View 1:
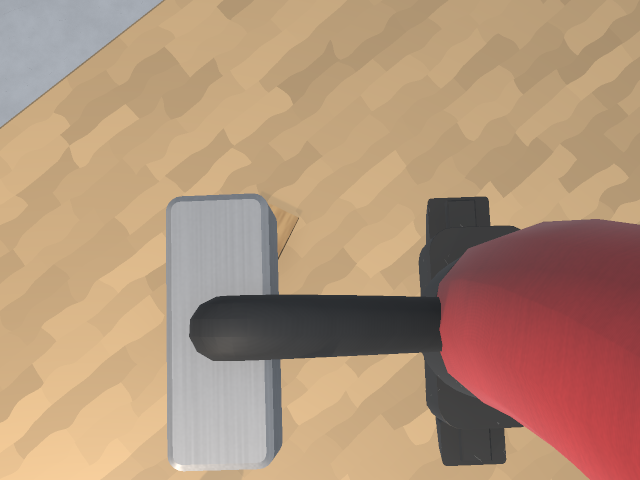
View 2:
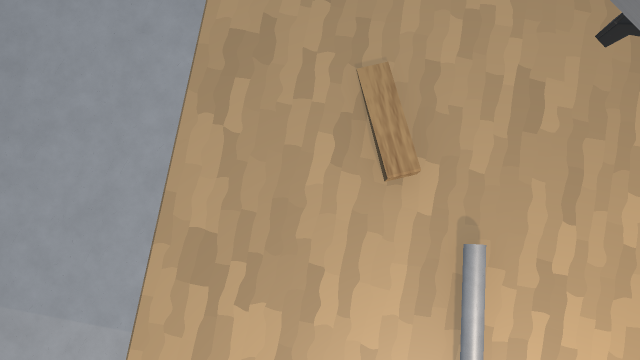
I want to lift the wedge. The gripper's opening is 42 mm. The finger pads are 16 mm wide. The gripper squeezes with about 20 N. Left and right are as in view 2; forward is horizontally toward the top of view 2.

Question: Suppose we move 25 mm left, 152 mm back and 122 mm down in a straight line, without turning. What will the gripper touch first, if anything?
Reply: Nothing
